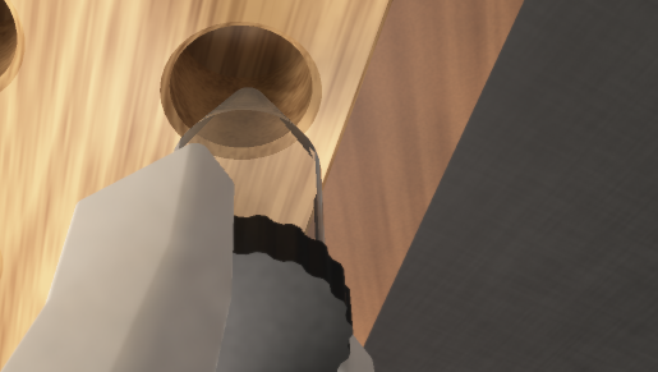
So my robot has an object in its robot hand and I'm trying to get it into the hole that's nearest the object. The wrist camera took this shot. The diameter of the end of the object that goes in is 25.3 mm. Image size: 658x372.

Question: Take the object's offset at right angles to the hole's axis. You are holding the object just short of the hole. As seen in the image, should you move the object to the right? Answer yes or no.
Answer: No
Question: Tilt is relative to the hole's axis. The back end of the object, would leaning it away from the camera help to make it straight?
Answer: Yes
